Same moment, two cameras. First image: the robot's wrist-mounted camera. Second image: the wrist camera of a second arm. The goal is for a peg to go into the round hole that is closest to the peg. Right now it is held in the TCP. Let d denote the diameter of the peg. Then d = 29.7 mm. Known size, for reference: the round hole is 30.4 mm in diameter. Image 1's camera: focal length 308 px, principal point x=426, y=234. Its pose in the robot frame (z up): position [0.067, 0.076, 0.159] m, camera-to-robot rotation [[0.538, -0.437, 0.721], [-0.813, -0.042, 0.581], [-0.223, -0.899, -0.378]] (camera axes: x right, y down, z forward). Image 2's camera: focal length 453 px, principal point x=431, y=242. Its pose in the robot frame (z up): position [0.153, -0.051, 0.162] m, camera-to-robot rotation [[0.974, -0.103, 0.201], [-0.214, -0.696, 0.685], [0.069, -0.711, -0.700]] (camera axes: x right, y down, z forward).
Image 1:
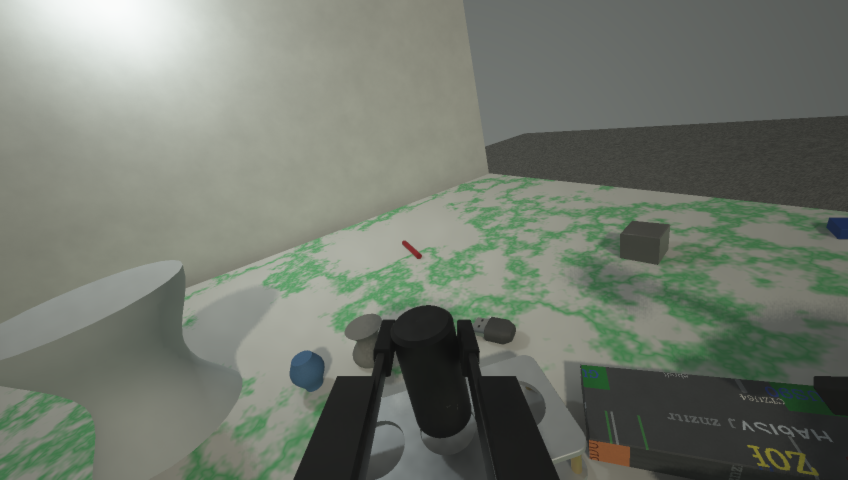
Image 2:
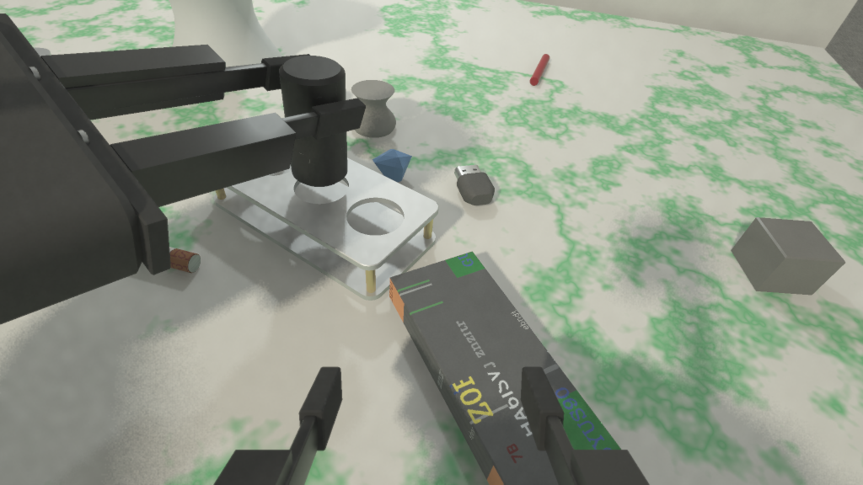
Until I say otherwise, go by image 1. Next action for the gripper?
It's lined up and straight, so slide it straight in.
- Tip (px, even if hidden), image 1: x=444, y=413
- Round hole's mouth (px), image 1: x=447, y=425
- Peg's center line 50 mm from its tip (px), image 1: x=424, y=337
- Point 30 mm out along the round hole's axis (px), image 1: x=435, y=385
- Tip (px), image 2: x=320, y=172
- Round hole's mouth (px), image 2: x=321, y=186
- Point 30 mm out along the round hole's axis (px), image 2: x=315, y=140
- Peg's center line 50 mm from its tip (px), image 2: x=313, y=85
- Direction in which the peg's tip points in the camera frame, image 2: [-0.11, 0.71, 0.69]
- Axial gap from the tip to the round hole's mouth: 9.5 mm
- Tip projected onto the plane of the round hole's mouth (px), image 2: x=321, y=186
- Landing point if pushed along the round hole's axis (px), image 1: x=447, y=425
